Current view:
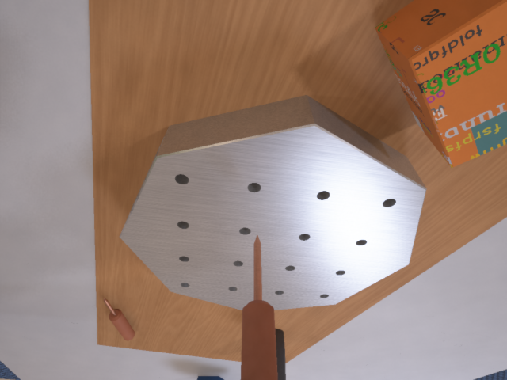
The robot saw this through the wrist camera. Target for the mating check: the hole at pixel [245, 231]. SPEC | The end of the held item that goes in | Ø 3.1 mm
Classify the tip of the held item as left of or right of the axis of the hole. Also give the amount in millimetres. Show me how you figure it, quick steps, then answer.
Tip at (257, 235), hole at (245, 231)
Gap along the axis ≈ 15.4 mm
Pushed straight in, it lands at (257, 209)
Its miss has a component of 11.8 px right
Scale that way ≈ 1.99 px/mm
Offset = 11.8 / 1.99 = 5.9 mm
Answer: right, 5.9 mm

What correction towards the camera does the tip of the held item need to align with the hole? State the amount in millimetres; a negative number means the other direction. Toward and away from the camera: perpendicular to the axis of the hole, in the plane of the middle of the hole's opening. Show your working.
Tip at (257, 235), hole at (245, 231)
Gap along the axis ≈ 15.4 mm
Pushed straight in, it lands at (257, 209)
Its miss has a component of 22.0 px closer to the camera
Scale that way ≈ 1.28 px/mm
Offset = 22.0 / 1.28 = 17.2 mm
Answer: -17.2
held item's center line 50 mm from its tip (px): (259, 364)
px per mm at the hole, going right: 1.9
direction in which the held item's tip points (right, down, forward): [0.00, -0.69, 0.73]
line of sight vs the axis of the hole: 52 degrees
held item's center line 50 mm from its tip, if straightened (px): (257, 364)
